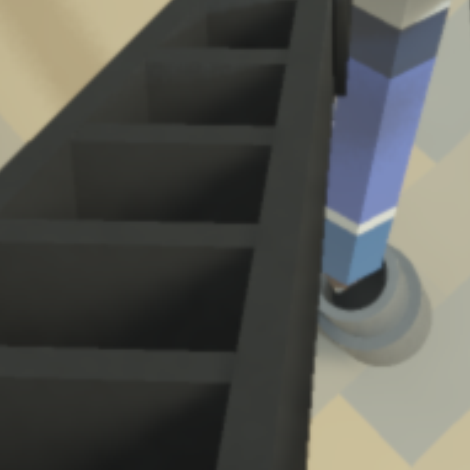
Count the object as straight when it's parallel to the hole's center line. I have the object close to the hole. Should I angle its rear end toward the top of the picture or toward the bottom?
Bottom

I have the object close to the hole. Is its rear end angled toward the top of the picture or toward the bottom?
Top

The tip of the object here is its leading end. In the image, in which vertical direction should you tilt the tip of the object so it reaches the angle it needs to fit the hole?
Up

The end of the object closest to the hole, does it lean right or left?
It leans left.

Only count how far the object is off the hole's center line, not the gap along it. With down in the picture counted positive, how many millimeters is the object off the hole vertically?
4.3 mm

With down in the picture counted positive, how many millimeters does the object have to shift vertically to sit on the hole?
-4.3 mm
